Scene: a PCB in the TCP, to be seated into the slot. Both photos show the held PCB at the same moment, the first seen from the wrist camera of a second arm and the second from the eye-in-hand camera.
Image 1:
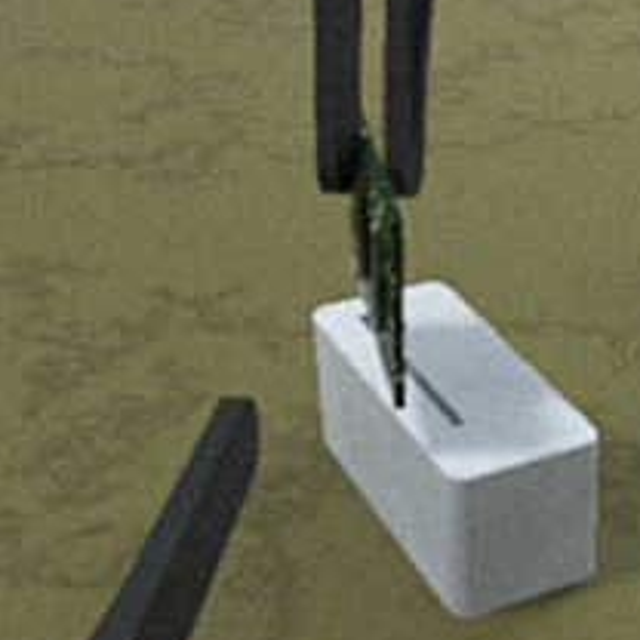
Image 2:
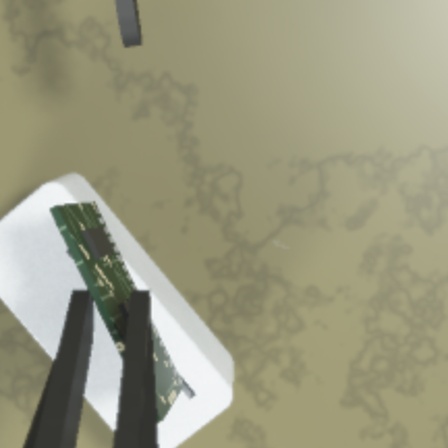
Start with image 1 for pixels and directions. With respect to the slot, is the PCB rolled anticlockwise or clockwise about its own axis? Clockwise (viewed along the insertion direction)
clockwise
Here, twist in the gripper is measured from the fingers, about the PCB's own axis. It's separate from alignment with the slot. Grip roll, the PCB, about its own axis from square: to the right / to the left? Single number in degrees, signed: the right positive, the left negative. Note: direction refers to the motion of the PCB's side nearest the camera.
+26
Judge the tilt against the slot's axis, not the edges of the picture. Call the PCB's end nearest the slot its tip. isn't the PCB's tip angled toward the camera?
no
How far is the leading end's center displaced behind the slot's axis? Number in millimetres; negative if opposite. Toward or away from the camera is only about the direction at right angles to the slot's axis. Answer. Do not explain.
-6.8
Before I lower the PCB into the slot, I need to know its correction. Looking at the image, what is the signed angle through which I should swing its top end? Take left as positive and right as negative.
2°
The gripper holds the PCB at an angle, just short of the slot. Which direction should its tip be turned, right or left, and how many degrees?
Right, 2 degrees
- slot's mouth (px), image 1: (407, 366)
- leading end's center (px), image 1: (377, 333)
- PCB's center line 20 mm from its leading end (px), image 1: (374, 218)
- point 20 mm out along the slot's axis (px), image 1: (401, 253)
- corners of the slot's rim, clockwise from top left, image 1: (355, 316), (366, 313), (466, 424), (454, 427)
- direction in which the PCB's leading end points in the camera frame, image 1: [-0.08, 0.81, 0.58]
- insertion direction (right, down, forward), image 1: [-0.03, 0.86, 0.50]
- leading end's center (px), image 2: (136, 295)
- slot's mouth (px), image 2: (131, 323)
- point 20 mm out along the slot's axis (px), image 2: (120, 347)
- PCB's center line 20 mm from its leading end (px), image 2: (117, 307)
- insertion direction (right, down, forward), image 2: [0.03, -0.17, 0.99]
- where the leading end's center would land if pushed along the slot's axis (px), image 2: (141, 286)
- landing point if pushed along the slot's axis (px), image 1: (380, 390)
